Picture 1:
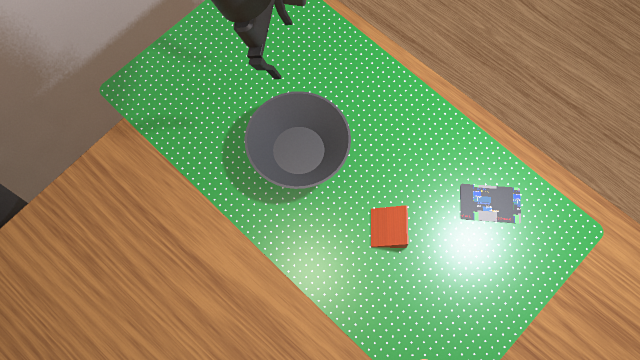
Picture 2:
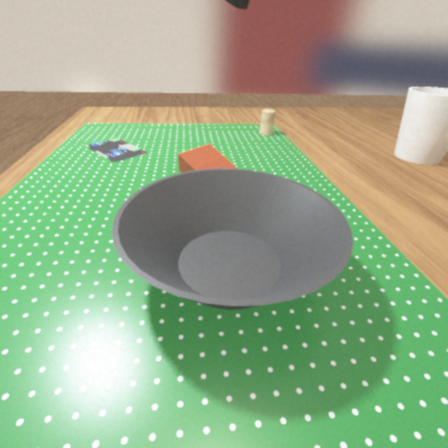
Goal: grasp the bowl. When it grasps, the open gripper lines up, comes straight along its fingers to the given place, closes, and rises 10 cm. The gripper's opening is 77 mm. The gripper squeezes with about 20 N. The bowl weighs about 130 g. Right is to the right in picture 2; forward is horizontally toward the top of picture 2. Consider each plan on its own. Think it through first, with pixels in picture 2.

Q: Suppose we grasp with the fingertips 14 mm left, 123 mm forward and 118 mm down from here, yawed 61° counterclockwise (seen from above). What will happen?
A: Open fingertips: (166, 172) and (171, 215)
Their height above the table: 33 mm
Way in: clear.
The fingers overlap it by 15 mm from their tips.
Width at the pads: 21 mm
Once gripped, the pads press on it about 25° from head-on.
Weight: about 130 g
Center of mass: (230, 244)
That's more twist than the pads can resist.
Answer: It swings in the fingers, since they grip too far from its center of mass.

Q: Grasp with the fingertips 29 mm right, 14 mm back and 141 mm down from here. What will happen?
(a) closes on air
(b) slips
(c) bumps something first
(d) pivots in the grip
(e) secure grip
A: Open fingertips: (141, 435) and (267, 326)
Their height above the table: 10 mm
Way in: a finger hits the bowl at (306, 293).
Answer: c
